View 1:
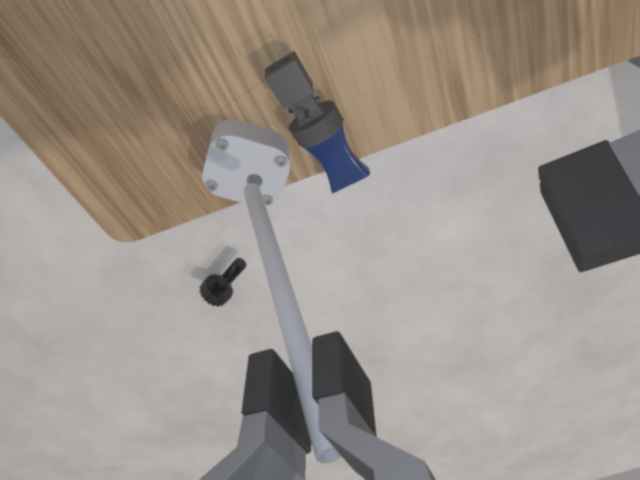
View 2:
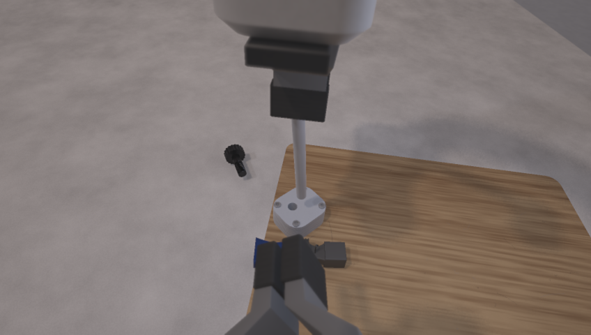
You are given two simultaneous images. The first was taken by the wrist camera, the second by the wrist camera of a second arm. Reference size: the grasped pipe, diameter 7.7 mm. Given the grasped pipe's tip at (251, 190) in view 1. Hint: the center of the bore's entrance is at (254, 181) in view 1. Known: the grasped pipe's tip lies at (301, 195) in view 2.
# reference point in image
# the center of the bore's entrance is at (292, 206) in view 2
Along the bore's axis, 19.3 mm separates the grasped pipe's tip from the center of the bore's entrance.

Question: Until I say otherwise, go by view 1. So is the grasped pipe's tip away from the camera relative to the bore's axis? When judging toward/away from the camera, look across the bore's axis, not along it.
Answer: No
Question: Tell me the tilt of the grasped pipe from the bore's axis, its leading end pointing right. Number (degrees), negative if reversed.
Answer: -12
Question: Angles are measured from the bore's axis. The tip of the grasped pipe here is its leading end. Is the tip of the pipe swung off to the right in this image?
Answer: No.
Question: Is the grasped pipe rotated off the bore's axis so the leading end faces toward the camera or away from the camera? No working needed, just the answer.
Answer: Away
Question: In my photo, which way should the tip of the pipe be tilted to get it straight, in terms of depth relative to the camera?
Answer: Toward the camera
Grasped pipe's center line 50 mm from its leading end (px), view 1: (273, 262)
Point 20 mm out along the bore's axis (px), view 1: (252, 205)
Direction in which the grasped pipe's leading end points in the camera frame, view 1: [-0.27, -0.60, 0.76]
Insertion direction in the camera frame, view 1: [-0.06, -0.64, 0.77]
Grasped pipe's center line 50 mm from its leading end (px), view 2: (299, 157)
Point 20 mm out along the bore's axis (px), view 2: (293, 190)
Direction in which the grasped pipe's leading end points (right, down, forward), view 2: [0.03, 0.55, 0.83]
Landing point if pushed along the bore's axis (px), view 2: (299, 210)
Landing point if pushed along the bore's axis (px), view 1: (254, 168)
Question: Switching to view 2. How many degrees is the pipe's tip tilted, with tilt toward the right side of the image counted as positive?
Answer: 4°
